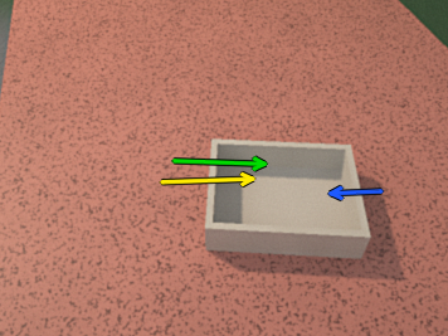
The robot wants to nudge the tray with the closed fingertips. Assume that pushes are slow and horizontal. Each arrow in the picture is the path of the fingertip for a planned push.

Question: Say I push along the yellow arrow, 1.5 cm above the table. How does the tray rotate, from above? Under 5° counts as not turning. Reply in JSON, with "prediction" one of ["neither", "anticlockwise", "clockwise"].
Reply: {"prediction": "clockwise"}
